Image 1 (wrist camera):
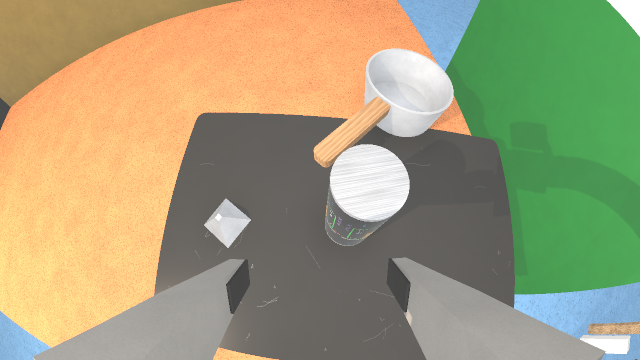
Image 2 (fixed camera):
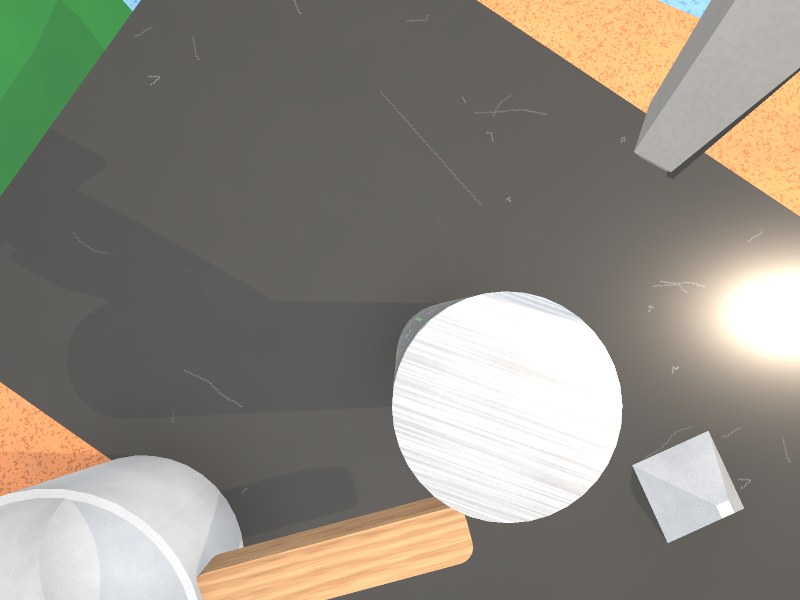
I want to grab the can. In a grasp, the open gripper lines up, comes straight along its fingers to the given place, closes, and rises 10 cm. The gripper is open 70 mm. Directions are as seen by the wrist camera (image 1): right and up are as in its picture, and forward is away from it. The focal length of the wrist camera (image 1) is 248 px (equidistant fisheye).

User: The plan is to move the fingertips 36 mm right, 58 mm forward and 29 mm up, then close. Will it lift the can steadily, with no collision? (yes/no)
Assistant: yes
